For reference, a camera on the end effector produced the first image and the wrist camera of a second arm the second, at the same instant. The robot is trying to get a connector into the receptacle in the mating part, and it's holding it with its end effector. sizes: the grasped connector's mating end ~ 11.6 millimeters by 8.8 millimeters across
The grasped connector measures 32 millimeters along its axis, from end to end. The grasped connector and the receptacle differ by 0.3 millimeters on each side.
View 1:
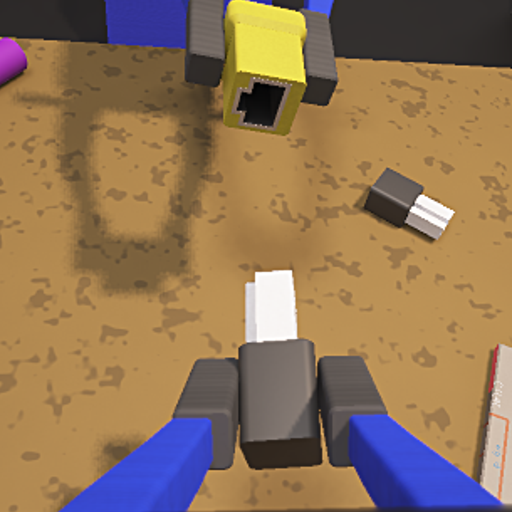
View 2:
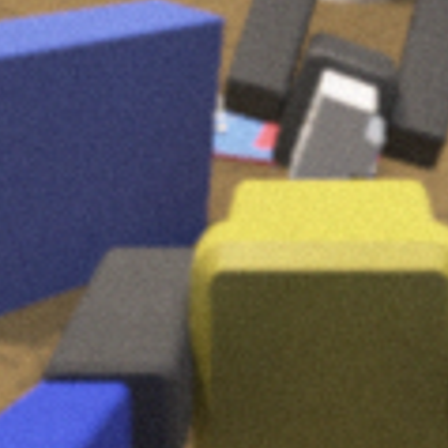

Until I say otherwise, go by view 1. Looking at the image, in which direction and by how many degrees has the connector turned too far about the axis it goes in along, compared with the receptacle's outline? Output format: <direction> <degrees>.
counterclockwise 19.7

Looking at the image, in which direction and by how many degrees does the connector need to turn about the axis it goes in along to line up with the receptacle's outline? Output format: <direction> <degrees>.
clockwise 19.7
